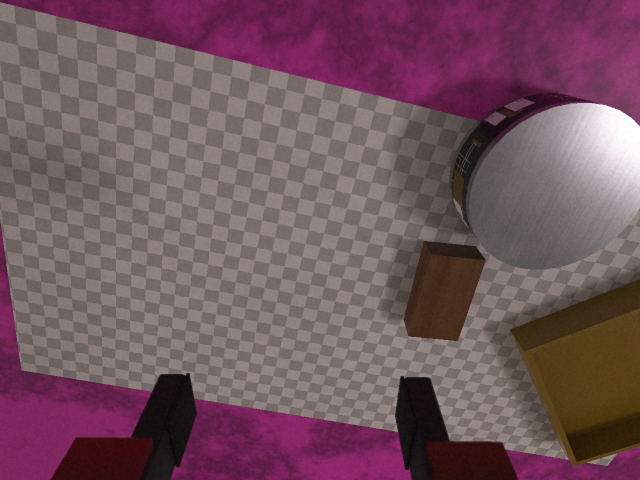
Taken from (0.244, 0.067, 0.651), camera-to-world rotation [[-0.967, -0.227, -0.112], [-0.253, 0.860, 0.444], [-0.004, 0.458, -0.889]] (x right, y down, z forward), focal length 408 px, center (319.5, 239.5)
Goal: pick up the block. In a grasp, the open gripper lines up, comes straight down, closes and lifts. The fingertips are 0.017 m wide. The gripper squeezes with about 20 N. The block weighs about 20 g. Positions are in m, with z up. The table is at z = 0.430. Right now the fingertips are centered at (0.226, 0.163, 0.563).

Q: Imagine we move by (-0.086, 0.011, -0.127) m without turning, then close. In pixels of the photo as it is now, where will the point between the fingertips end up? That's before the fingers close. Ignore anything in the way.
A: (441, 268)

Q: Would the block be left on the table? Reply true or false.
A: false

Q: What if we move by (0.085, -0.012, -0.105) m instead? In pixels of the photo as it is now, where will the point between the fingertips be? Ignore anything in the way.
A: (144, 175)

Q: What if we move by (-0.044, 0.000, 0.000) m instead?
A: (432, 420)

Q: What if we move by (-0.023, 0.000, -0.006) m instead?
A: (366, 392)

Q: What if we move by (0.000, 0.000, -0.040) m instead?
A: (301, 312)
